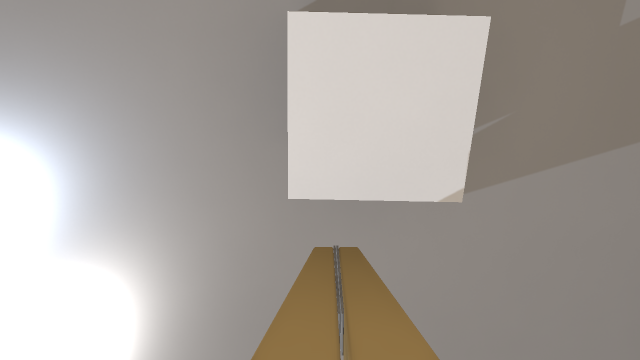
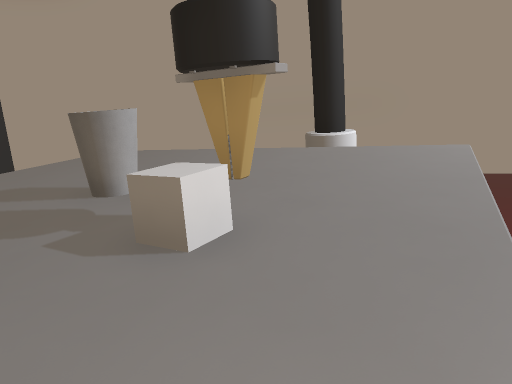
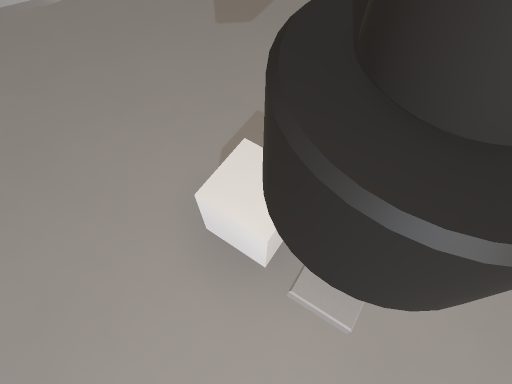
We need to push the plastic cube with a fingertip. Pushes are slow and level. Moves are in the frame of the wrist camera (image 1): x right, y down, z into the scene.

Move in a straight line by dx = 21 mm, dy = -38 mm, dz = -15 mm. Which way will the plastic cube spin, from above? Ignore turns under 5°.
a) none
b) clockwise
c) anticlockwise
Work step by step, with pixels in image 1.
The push goes from [335, 263] to [408, 142].
In image 1, it goes mostly up.
The center of mass is at [371, 97]. Projected to the push's height, it's at [373, 101].
The push's line passes right of the center of mass.
Pushing up, right of the center of mass, turns it counterclockwise.
Answer: c

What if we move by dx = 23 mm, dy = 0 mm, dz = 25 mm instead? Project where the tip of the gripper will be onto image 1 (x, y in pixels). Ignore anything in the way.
[393, 250]
